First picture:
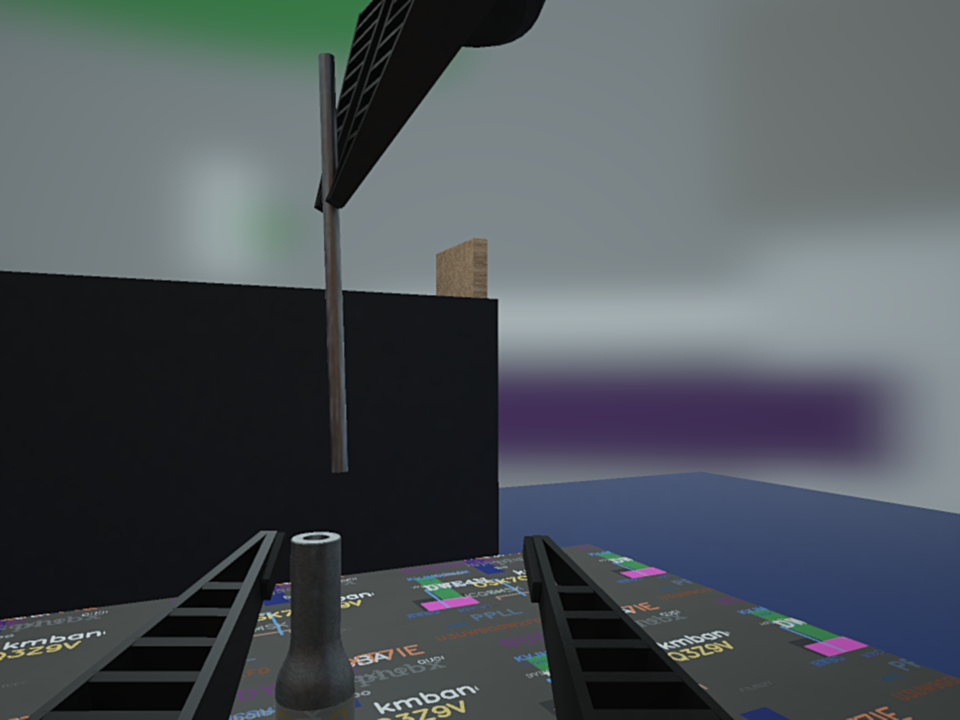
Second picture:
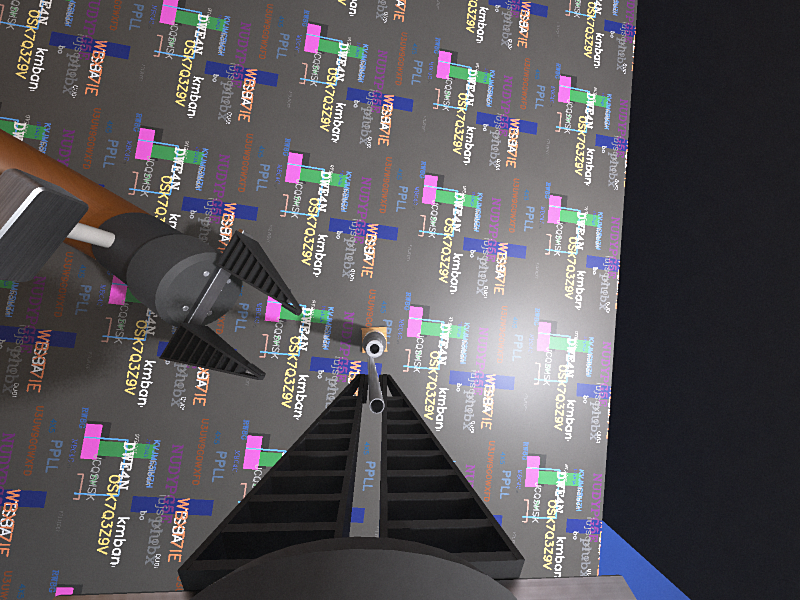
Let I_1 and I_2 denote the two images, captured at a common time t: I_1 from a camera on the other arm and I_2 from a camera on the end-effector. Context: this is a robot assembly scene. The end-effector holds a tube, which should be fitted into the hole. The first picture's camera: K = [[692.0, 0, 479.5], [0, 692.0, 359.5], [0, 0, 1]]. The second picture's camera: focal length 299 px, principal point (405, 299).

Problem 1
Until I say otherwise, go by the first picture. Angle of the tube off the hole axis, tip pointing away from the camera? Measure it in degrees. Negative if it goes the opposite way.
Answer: -1

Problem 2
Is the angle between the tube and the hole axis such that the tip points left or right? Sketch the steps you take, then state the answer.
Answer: Tip at (339, 471)
50 mm back along its center line: (334, 314)
If it were straight, that would be at (340, 314)
The difference has a component of 5.5 px left
At about 3.19 px/mm, that's 5.5 / 3.19 = 1.7 mm
Its rear end leans asin(1.7 / 50) = 2° that way, so its tip points right
Answer: right
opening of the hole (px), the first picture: (316, 537)
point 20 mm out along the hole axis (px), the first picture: (316, 473)
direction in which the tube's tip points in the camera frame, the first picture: [0.04, 1.00, -0.04]
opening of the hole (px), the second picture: (374, 348)
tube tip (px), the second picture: (370, 360)
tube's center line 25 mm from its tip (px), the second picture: (371, 364)
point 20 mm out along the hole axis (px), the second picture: (374, 351)
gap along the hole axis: 20.7 mm
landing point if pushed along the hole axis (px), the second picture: (370, 356)
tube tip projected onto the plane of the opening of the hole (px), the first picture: (339, 536)

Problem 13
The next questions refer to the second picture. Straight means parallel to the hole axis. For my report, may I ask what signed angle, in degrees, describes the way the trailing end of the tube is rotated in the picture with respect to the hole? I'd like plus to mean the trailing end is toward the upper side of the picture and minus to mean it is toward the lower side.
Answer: +2°
